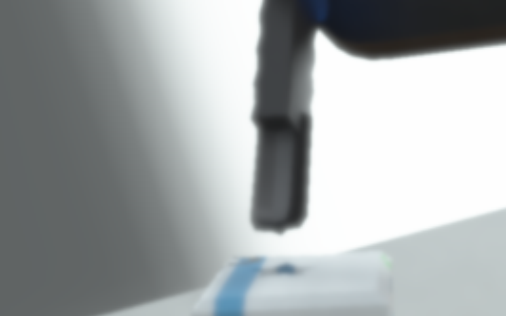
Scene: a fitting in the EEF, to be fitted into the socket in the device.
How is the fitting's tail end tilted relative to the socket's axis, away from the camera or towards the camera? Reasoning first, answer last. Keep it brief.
If it were straight, the fitting would be seen about 81° from end-on
It's seen about 112° from end-on
Its tail end leans 112 - 81 = 31° away from the camera, so its leading end points towards the camera
So: Away
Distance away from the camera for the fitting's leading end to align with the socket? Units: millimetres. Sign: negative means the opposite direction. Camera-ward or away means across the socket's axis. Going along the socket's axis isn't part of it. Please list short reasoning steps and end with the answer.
Leading end at (276, 227), socket at (283, 270)
Gap along the axis ≈ 5.0 mm
Pushed straight in, it lands at (277, 276)
Its miss has a component of 6.1 px towards the camera
Scale that way ≈ 1.9 px/mm
Offset = 6.1 / 1.9 = 3.2 mm
So: 3.2
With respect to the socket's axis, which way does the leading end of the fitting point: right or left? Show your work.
Leading end at (276, 227)
20 mm back along its center line: (287, 55)
If it were straight, that would be at (269, 29)
The difference has a component of 16.8 px right
At about 9.83 px/mm, that's 16.8 / 9.83 = 1.7 mm
Its tail end leans asin(1.7 / 20) = 5° that way, so its leading end points left
So: Left
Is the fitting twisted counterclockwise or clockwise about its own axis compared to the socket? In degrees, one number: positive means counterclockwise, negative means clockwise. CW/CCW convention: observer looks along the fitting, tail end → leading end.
-9
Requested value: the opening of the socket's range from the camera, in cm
14.3 cm
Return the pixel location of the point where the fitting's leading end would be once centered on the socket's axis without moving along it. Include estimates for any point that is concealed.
(282, 221)
